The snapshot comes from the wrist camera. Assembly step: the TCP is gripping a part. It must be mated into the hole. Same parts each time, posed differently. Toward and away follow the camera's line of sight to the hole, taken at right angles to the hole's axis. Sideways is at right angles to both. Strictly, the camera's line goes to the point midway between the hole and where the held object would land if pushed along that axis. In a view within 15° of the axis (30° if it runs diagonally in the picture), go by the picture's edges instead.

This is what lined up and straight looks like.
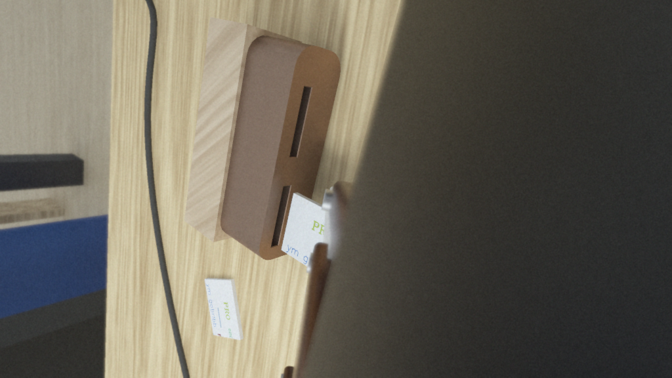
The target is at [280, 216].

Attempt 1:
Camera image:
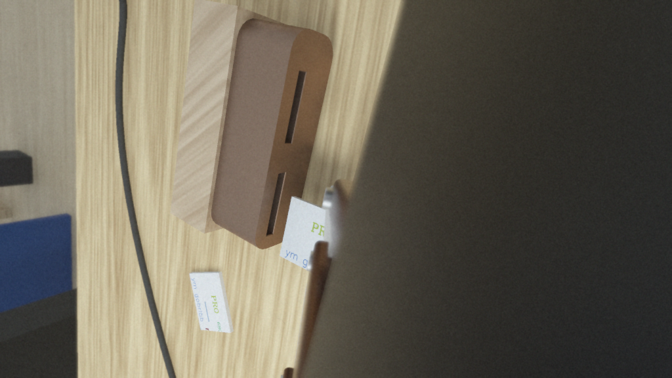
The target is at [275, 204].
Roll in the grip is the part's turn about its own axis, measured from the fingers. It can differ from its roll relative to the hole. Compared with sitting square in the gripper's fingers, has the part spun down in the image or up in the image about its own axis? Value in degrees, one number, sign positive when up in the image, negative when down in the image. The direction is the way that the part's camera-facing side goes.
+5

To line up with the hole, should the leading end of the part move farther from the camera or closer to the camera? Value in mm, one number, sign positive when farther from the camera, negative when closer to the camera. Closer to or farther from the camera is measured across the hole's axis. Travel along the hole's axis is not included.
-3.8

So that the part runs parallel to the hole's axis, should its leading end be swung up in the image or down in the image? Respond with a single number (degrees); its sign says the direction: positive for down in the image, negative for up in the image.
-2

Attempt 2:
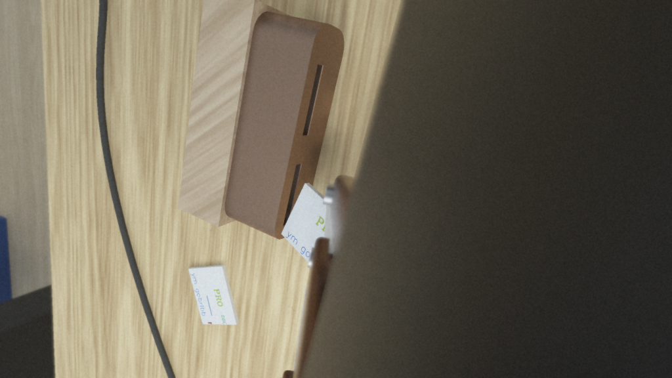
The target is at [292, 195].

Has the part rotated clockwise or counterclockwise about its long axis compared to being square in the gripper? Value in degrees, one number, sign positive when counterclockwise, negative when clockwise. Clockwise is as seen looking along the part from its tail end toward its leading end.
-2

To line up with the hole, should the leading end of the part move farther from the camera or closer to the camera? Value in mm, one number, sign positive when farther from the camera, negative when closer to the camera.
+3.3

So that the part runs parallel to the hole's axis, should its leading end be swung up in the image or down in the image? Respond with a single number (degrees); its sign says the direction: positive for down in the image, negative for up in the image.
+18

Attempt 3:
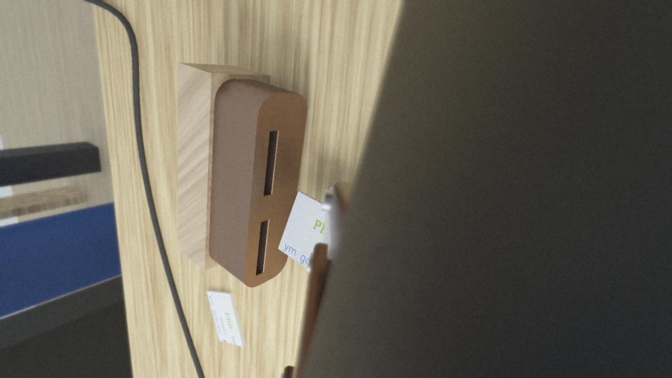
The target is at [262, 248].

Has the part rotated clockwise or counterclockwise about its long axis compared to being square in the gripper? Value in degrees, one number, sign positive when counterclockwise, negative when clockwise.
-9

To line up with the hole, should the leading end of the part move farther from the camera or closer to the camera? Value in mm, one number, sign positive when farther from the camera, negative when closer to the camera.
+10.3

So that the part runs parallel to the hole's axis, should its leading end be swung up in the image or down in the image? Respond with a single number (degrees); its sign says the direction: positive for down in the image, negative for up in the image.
+1

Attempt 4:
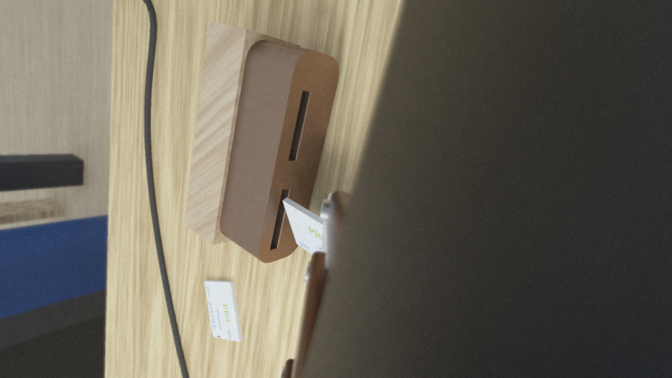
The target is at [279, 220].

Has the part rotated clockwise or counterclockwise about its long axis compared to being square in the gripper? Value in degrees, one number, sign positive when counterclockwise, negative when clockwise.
+32

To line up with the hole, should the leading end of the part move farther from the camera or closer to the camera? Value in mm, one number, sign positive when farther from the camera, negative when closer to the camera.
-1.0

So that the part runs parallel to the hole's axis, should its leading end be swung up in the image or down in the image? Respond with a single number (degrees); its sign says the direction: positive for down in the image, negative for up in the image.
+2

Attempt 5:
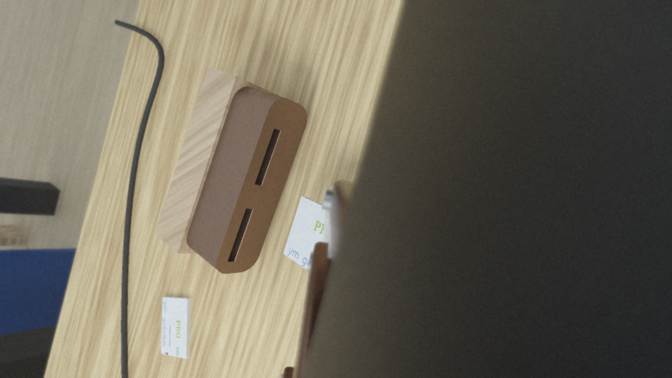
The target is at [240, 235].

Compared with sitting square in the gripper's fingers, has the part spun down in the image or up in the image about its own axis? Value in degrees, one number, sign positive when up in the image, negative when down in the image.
+11

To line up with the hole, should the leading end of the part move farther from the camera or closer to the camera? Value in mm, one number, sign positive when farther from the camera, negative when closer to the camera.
+9.5

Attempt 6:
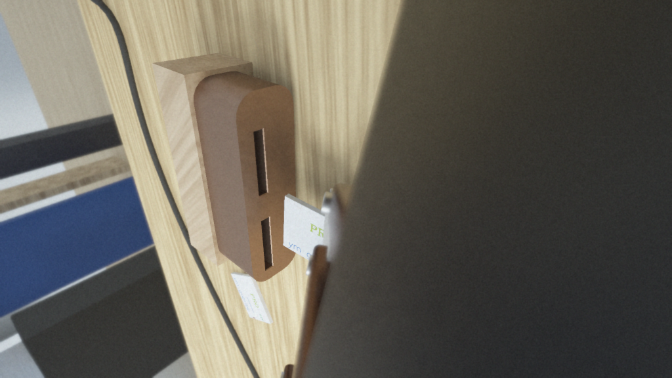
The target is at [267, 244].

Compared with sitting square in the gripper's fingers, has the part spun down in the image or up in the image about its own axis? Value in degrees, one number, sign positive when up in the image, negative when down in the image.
-19

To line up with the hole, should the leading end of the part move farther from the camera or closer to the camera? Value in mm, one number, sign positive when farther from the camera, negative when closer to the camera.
+11.9

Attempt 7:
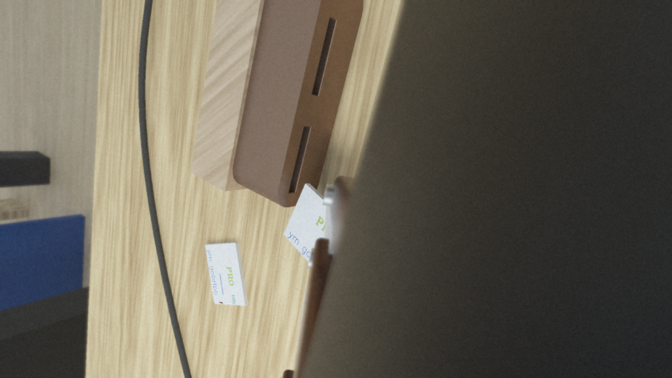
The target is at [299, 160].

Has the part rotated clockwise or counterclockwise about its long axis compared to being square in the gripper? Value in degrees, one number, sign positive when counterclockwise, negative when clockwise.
-1

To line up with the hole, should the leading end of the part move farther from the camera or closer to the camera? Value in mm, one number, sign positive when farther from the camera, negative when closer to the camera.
-7.2

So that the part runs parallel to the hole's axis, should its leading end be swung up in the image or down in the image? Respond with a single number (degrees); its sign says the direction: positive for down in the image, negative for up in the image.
+15
